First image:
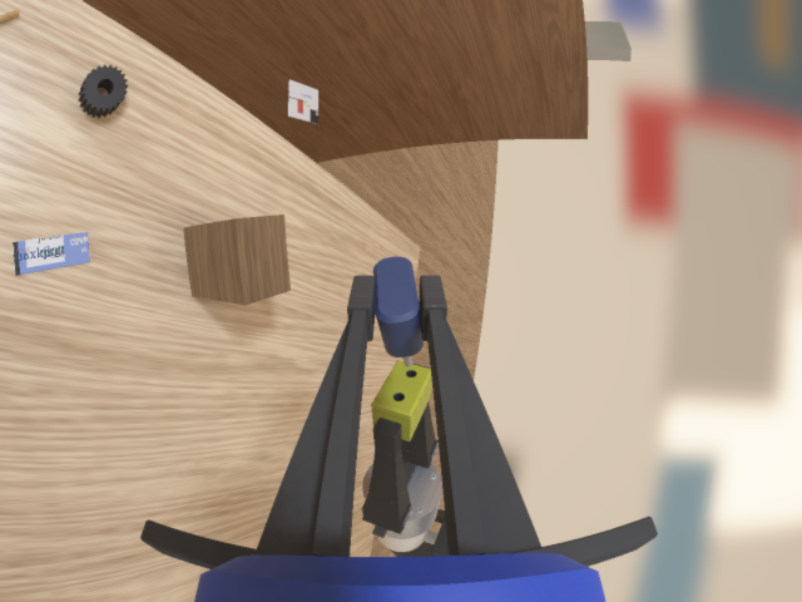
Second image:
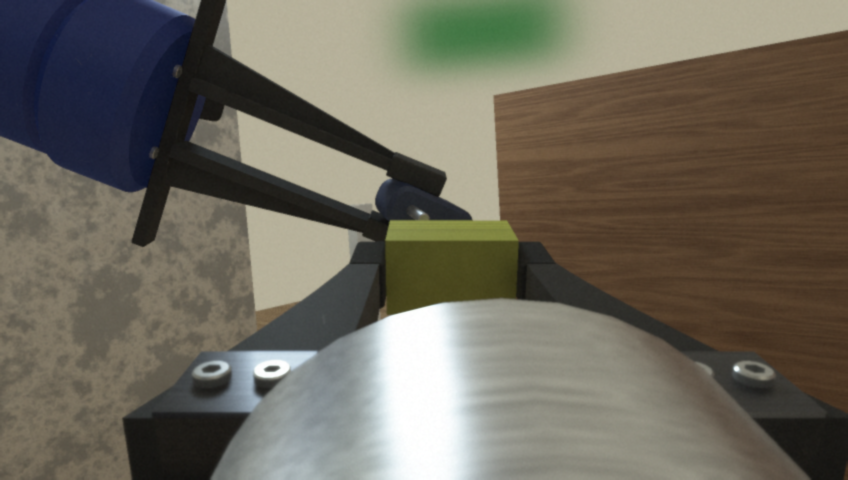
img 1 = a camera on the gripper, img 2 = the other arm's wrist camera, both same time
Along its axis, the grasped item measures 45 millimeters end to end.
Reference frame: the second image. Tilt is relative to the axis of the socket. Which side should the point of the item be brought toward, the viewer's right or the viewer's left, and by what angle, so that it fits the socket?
The viewer's left, 16°
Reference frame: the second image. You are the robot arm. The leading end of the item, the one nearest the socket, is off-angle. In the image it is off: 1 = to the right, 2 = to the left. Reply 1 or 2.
1
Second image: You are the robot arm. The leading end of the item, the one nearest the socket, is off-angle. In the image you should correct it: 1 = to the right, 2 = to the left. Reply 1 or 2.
2
